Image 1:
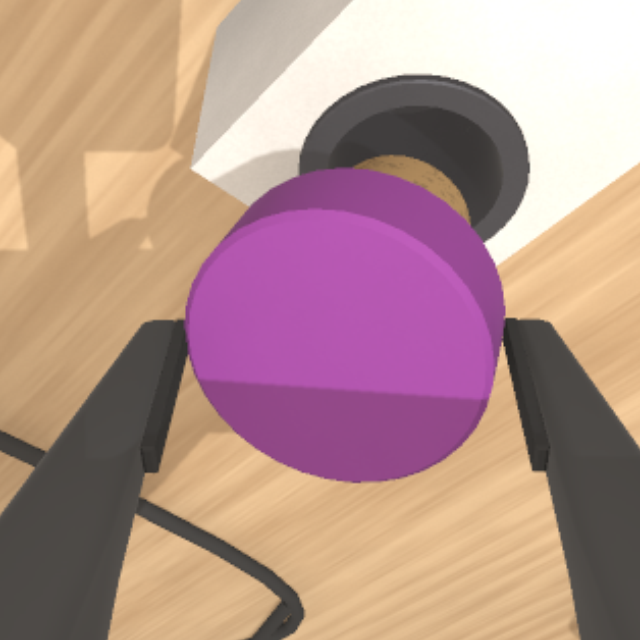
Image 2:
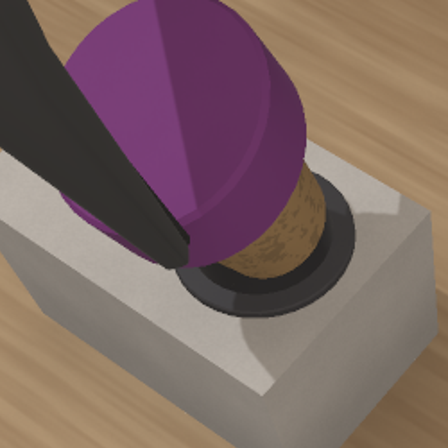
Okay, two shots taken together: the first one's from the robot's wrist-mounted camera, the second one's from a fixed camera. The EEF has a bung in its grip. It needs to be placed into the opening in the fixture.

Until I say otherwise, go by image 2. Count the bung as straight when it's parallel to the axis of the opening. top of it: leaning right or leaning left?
left
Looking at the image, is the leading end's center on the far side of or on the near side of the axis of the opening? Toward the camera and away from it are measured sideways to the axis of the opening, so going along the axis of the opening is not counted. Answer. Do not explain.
near side
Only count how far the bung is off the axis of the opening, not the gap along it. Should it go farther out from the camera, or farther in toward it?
Farther out from the camera, 3.7 mm.
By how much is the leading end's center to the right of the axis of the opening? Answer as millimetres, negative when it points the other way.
2.6
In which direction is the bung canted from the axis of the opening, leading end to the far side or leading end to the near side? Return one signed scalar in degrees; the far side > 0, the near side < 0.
10.4
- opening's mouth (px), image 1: [413, 181]
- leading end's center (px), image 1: [397, 225]
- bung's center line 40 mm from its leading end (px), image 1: [342, 339]
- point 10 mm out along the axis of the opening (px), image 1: [416, 217]
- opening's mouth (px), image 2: [261, 234]
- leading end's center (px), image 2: [269, 219]
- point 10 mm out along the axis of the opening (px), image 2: [252, 204]
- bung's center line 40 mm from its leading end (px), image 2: [168, 126]
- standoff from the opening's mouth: 8.3 mm
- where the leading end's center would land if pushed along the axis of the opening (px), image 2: [276, 244]
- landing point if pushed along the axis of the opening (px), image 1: [396, 195]
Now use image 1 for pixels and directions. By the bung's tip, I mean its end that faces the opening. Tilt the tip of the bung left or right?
Left
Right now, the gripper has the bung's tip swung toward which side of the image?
Right
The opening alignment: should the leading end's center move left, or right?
right
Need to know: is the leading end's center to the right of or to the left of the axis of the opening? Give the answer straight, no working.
left
